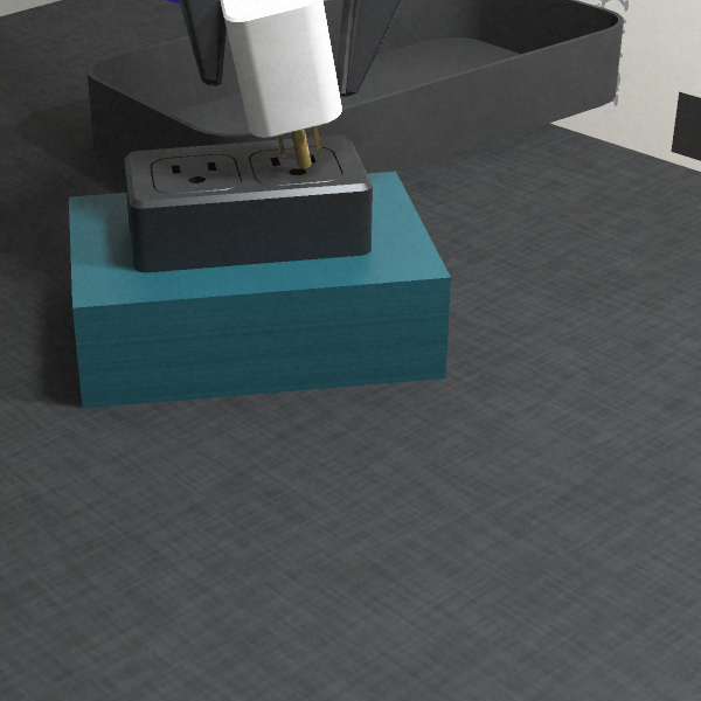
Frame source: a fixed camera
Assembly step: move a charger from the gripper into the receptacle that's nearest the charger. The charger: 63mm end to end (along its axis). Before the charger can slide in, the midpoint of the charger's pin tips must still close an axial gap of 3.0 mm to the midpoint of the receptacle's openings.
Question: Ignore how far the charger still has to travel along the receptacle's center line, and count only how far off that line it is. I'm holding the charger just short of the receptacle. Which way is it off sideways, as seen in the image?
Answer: Right.
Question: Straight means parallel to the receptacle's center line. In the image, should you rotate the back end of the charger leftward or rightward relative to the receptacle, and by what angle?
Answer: Rightward, 9°
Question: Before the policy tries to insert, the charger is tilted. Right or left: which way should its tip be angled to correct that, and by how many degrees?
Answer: Left, 9 degrees
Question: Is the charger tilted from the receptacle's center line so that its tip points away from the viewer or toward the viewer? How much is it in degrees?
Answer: Away, 10°
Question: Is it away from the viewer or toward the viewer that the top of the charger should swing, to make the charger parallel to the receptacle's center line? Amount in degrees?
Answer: Away, 10°
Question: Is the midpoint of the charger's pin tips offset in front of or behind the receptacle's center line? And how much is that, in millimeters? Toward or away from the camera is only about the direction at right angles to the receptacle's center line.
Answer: Behind, 0.3 mm
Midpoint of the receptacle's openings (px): [295, 165]
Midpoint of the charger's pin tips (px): [302, 157]
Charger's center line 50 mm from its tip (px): [276, 29]
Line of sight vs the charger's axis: 58°
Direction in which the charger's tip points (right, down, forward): [0.23, 0.72, 0.65]
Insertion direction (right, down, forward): [0.06, 0.84, 0.53]
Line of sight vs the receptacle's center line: 68°
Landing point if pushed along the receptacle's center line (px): [302, 165]
